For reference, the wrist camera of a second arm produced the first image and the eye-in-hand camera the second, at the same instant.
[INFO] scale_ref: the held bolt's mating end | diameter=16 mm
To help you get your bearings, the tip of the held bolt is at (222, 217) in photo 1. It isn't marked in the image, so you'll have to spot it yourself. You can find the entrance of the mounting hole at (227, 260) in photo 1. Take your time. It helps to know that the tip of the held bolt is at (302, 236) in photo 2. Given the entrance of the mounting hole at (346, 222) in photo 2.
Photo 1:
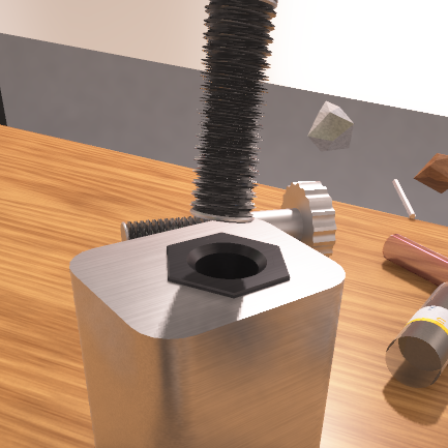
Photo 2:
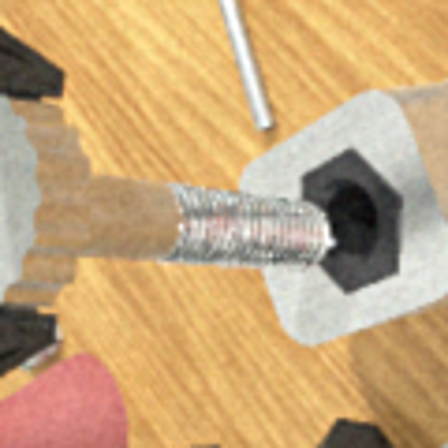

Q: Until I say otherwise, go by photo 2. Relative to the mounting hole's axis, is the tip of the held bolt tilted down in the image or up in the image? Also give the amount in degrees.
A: Down, 11°
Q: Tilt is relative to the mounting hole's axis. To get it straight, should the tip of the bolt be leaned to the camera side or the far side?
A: Lean it 11° to the camera side.
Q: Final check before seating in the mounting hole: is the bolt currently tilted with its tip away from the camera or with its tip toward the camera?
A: It is tilted with its tip 11° away from the camera.
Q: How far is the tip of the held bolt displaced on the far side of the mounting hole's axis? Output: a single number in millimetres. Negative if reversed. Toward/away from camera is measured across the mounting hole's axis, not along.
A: 2.0
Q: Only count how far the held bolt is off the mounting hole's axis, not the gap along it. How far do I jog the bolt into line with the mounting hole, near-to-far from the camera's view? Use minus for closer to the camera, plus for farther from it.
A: -2.0 mm
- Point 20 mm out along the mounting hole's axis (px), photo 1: (228, 183)
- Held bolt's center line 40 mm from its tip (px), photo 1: (239, 32)
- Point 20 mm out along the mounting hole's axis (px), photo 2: (281, 237)
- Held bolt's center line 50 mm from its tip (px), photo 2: (139, 220)
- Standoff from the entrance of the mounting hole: 12.1 mm
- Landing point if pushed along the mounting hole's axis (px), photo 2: (340, 227)
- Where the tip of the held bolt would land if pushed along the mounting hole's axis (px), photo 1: (221, 262)
